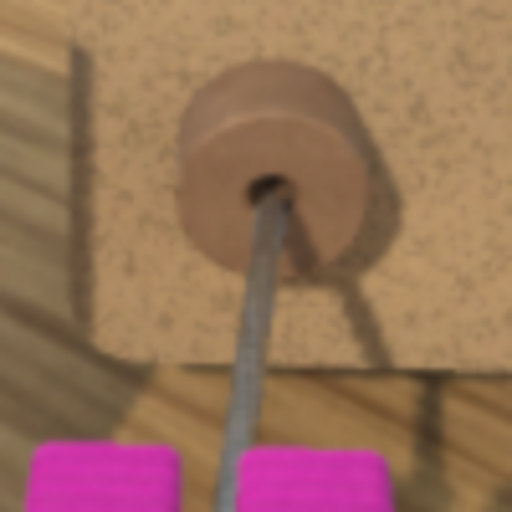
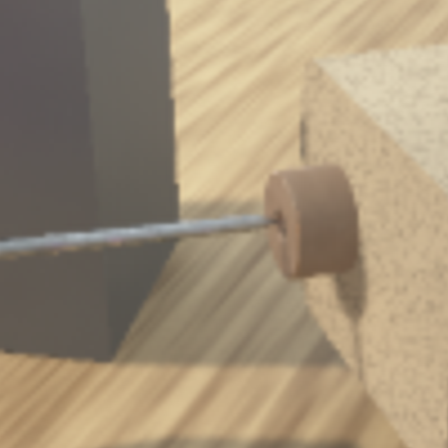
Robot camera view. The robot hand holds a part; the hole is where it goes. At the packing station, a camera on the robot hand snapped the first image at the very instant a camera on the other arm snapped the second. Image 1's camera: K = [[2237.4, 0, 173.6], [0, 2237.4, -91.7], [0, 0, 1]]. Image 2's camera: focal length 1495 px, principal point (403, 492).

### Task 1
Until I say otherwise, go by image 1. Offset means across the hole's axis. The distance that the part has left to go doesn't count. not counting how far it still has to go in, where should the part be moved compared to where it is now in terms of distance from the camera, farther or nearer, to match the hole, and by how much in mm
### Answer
farther, 1.0 mm
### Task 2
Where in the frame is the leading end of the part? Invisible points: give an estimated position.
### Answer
(274, 190)
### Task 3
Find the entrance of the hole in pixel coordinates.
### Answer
(272, 199)
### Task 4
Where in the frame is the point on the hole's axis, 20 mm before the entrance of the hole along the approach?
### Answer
(275, 333)
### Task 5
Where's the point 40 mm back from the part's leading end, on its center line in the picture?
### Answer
(233, 488)
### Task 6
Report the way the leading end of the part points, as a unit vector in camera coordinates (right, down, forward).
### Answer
[0.11, -0.40, 0.91]
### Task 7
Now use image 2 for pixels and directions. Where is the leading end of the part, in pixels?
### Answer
(279, 220)
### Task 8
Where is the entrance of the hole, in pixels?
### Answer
(280, 226)
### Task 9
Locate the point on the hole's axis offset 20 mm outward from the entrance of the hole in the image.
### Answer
(152, 244)
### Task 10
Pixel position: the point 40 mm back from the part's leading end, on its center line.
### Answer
(11, 248)
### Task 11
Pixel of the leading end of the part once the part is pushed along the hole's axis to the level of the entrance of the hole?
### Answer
(280, 220)
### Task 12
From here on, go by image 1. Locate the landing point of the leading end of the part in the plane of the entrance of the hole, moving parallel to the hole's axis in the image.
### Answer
(274, 189)
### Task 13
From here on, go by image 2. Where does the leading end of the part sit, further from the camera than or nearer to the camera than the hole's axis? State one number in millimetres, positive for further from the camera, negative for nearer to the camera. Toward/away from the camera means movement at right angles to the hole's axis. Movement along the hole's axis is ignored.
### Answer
-0.5
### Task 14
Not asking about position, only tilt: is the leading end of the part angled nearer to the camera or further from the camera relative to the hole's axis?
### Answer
Nearer
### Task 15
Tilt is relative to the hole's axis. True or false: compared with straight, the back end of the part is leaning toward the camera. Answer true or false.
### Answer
false
